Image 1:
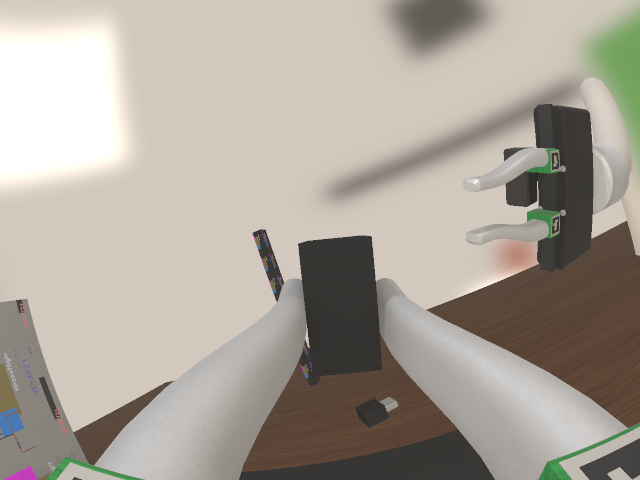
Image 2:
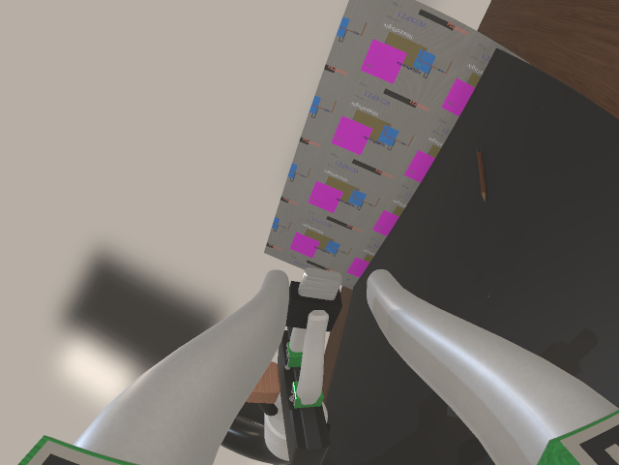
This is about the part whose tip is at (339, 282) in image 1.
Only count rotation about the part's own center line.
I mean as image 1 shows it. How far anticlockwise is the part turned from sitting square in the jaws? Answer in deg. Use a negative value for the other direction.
6
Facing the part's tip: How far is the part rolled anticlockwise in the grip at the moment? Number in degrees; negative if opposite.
-6
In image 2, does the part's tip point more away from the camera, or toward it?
toward
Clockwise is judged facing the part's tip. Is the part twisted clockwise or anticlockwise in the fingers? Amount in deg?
clockwise, 6 degrees
